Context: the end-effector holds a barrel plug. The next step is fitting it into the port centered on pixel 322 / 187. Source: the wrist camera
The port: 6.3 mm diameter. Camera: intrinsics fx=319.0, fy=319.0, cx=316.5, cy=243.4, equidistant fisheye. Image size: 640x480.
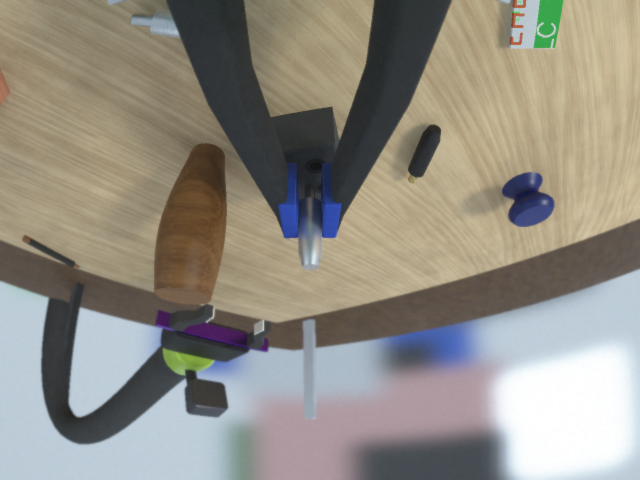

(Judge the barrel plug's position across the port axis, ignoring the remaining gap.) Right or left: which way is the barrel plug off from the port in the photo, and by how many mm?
Left, 7.1 mm
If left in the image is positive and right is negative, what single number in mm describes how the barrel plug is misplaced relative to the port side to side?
+7.1 mm
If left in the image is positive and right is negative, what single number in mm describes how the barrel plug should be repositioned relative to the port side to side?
-7.1 mm
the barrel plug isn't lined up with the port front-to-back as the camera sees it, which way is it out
forward, toward the camera
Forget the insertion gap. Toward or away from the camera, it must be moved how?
Away from the camera
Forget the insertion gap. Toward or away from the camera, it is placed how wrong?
Too much toward the camera
